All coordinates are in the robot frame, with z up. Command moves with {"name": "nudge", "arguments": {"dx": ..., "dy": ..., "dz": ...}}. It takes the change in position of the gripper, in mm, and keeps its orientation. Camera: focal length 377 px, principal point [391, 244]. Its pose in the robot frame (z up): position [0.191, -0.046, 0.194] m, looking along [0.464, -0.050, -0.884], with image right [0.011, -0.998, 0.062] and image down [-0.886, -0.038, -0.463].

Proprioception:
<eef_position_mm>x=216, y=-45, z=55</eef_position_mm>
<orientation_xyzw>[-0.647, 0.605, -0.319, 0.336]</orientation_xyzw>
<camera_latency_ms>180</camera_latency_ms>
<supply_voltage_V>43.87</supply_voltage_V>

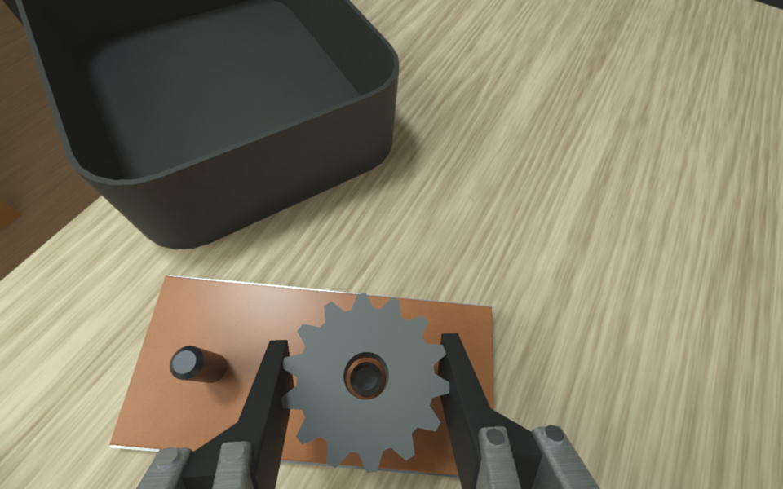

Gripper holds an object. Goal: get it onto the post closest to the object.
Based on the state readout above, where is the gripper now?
x=216, y=-45, z=55
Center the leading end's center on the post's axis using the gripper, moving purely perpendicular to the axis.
{"name": "nudge", "arguments": {"dx": 0, "dy": 0, "dz": 0}}
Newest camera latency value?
180 ms
